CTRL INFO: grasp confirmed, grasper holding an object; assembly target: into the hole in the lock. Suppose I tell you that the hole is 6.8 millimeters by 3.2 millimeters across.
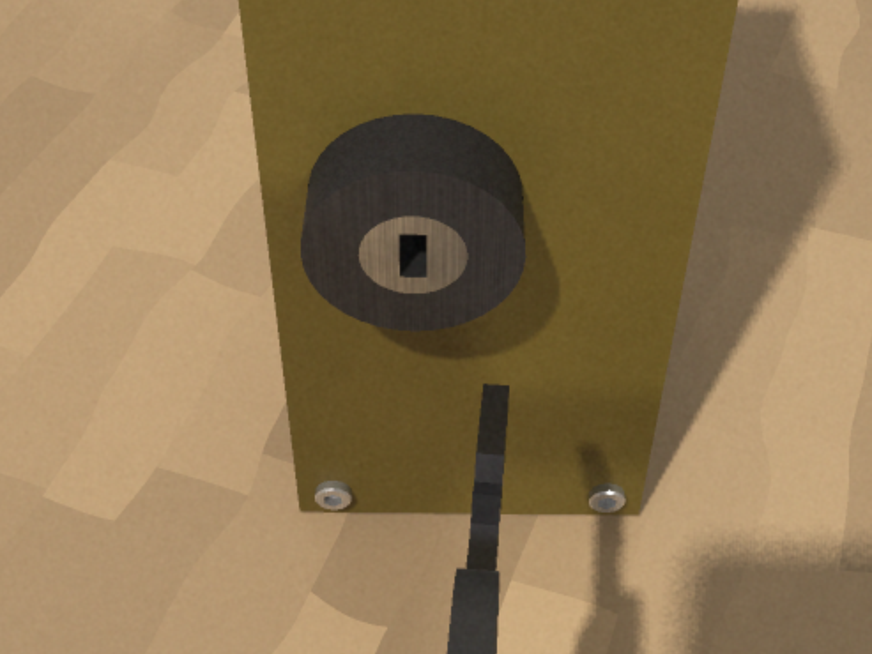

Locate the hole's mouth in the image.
(413, 255)
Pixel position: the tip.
(496, 389)
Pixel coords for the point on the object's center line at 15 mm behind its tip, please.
(485, 520)
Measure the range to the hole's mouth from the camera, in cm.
14.3 cm
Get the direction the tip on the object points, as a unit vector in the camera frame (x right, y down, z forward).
[0.09, -0.74, 0.66]
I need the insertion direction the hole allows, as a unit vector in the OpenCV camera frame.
[0.00, -0.67, 0.74]
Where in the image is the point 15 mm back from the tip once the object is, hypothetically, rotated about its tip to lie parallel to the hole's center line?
(499, 512)
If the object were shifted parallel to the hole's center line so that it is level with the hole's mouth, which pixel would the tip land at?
(493, 273)
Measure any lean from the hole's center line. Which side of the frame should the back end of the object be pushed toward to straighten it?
Right
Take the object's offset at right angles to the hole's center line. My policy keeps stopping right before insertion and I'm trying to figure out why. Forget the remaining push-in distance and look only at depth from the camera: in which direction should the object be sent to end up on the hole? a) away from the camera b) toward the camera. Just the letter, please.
b
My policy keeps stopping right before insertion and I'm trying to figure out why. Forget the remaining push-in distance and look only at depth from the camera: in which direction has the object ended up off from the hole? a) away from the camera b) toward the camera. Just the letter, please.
a
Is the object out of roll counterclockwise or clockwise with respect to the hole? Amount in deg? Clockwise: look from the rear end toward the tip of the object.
1.0° counterclockwise
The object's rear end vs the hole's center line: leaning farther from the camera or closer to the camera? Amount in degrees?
6.2° farther
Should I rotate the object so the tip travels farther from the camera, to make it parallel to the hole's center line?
Yes
